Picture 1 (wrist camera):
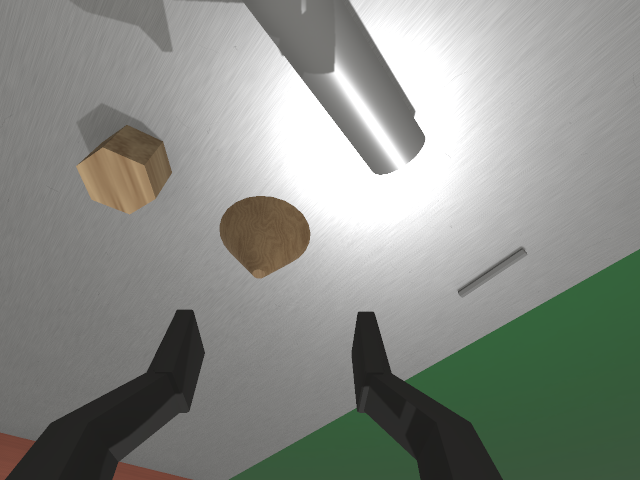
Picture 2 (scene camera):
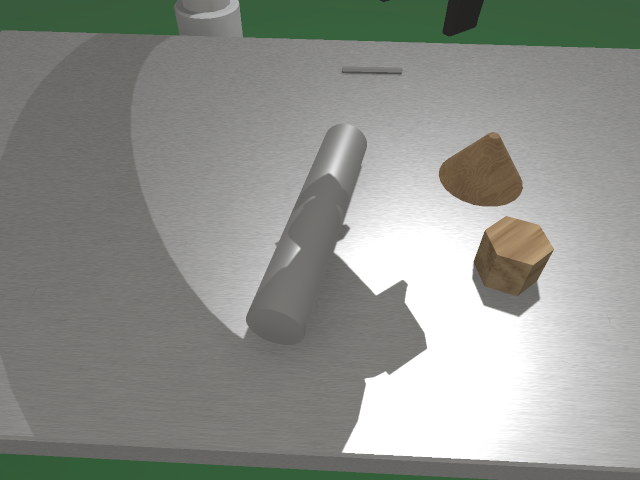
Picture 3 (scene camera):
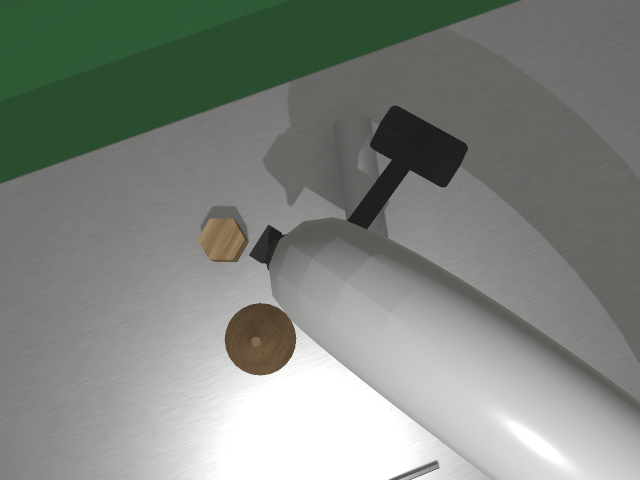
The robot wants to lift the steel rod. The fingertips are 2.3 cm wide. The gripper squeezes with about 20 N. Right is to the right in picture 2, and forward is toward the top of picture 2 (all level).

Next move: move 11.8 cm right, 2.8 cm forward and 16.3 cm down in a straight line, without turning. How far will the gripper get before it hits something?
About 16.9 cm
